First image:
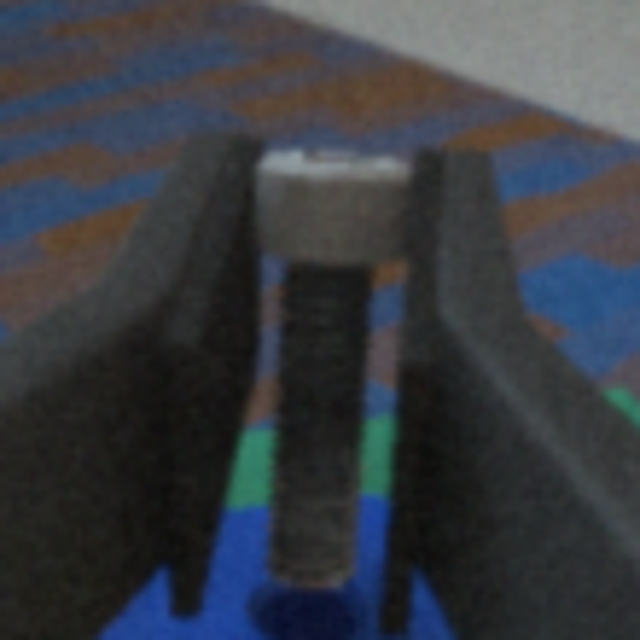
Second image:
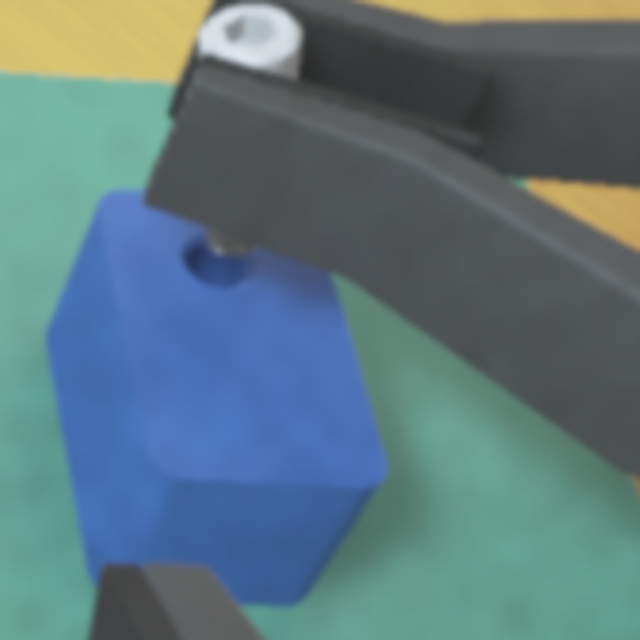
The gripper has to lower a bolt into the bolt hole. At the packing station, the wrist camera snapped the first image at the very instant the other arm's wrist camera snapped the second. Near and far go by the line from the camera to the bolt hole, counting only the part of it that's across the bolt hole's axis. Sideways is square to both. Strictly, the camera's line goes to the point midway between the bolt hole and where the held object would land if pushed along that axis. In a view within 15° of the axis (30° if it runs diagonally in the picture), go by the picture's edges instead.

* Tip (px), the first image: (309, 571)
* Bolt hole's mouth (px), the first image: (307, 610)
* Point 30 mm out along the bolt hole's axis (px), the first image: (320, 300)
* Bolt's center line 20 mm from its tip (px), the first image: (323, 339)
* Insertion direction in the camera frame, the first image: [-0.07, 0.91, 0.41]
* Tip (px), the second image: (234, 238)
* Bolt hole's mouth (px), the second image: (218, 261)
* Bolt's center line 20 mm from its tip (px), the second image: (243, 122)
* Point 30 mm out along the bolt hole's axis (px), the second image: (297, 99)
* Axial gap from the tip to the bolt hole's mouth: 4.7 mm
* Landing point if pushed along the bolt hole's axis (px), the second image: (222, 262)
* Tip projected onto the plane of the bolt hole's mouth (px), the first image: (308, 615)
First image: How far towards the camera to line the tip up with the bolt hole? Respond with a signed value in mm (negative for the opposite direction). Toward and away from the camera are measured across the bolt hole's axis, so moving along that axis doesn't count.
-0.7
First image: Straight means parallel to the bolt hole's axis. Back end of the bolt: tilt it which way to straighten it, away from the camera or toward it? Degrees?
Toward the camera, 16°
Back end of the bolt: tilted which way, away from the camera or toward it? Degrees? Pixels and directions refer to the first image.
Away from the camera, 16°
